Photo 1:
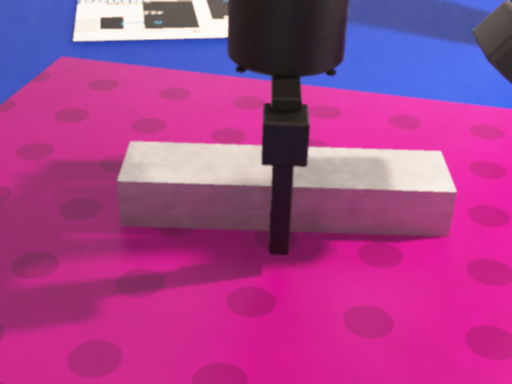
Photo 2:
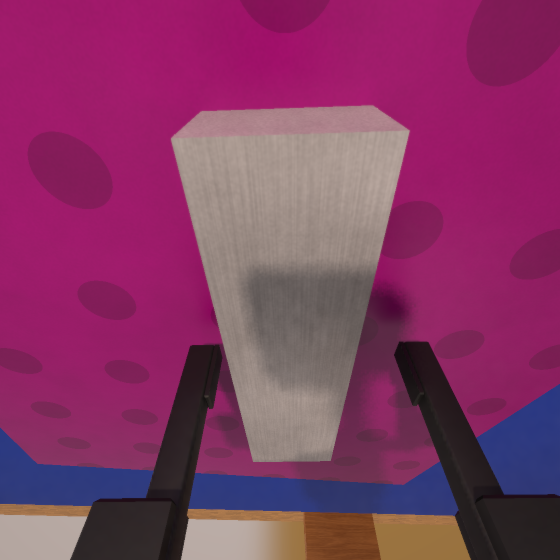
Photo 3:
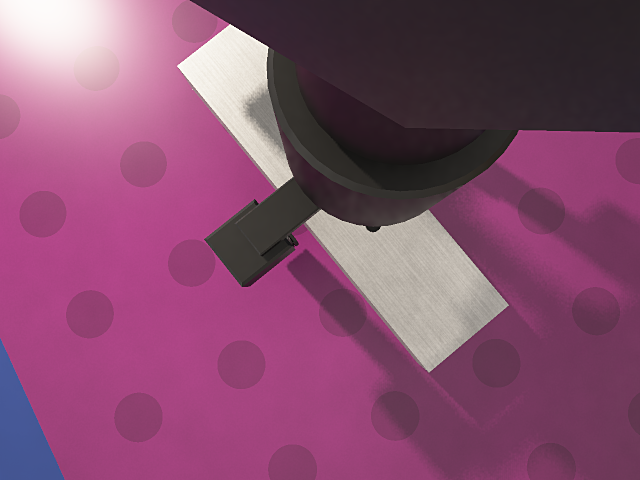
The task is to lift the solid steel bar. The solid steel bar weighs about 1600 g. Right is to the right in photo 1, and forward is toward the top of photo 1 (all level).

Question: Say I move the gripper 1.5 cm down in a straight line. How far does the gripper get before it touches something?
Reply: About 1.0 cm
